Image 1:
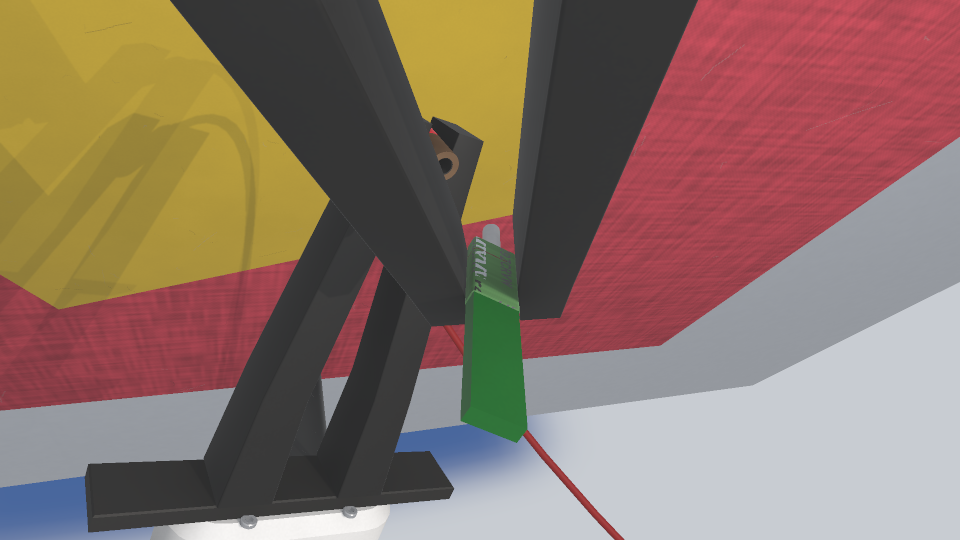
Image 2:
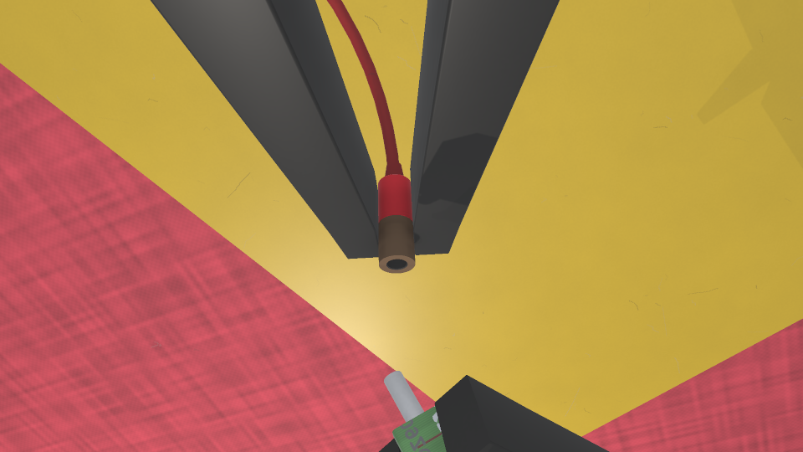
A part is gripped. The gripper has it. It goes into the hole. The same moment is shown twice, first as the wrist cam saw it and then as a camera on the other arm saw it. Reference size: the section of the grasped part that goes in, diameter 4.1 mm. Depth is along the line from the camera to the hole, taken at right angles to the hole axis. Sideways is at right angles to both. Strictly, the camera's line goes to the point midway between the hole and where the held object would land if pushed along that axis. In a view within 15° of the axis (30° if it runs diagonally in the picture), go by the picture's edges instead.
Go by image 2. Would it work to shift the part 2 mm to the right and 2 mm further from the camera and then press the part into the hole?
Not yet. Swing the part's back end 27° to the left and 7° further from the camera, pivoting on its leading end. Then make that move, and slide it straight in.
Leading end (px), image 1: (491, 230)
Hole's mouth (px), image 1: (443, 166)
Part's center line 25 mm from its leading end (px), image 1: (492, 288)
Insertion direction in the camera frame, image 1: [-0.43, -0.58, 0.69]
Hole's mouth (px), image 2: (397, 264)
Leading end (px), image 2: (392, 376)
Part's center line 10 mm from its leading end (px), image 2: (416, 419)
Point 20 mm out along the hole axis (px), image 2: (399, 345)
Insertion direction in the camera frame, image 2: [-0.03, -0.83, 0.56]
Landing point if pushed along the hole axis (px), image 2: (389, 260)
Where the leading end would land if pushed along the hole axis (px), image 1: (445, 175)
